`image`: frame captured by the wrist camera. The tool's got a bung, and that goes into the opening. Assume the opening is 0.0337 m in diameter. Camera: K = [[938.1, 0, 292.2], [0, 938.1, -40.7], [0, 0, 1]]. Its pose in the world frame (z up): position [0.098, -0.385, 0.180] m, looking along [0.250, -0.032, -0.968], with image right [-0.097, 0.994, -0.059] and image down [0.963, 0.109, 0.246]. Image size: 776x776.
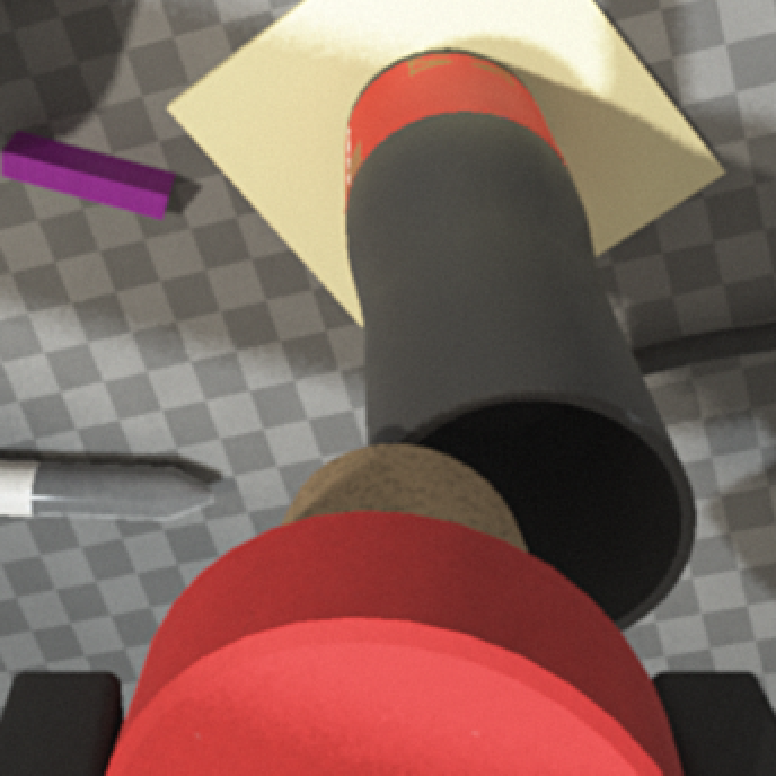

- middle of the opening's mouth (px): [530, 525]
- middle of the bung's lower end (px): [401, 556]
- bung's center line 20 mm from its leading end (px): [396, 723]
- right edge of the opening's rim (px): [681, 513]
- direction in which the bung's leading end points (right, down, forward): [0.14, -0.12, 0.98]
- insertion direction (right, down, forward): [0.06, -0.25, 0.97]
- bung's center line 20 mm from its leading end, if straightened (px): [413, 748]
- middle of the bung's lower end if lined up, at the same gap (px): [538, 561]
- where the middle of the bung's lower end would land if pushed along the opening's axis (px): [399, 521]

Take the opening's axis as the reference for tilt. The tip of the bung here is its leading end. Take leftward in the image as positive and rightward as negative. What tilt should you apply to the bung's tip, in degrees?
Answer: 3°

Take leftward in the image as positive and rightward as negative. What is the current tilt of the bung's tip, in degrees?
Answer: -3°

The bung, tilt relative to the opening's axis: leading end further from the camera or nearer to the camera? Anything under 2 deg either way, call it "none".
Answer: further

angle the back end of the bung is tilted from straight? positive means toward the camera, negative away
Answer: +8°

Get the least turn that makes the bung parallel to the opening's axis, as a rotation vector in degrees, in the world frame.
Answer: [-5, 7, 0]

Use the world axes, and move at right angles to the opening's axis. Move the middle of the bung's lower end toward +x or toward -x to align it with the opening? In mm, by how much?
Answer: -x, 1.7 mm

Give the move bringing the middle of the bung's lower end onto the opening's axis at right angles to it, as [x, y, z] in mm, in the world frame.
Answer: [-1.7, 14.8, 0.0]

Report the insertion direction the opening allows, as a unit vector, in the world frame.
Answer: [0.00, 0.00, -1.00]

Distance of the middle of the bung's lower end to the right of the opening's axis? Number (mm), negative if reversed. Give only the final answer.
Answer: -14.7

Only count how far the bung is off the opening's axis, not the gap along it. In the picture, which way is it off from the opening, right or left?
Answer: left
